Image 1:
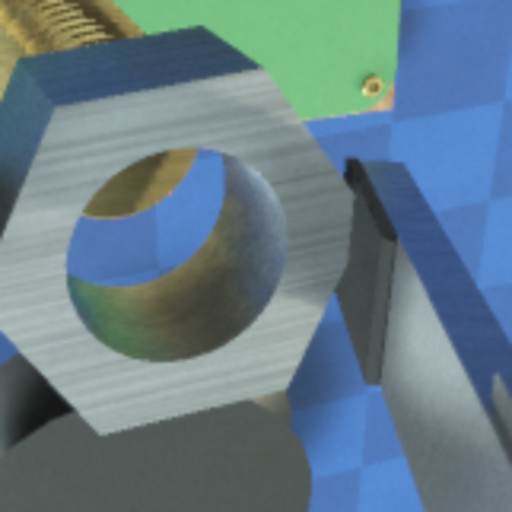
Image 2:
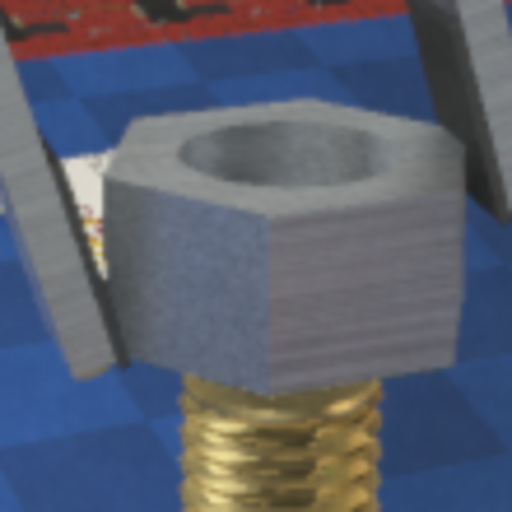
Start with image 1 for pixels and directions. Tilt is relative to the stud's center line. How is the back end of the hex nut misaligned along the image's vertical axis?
Tilted up

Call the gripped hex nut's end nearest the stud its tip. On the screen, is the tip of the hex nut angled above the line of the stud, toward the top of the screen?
No

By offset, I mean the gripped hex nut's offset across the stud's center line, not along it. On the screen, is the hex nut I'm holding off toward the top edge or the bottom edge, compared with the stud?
bottom

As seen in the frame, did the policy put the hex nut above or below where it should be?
Below

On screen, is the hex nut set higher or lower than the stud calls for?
lower
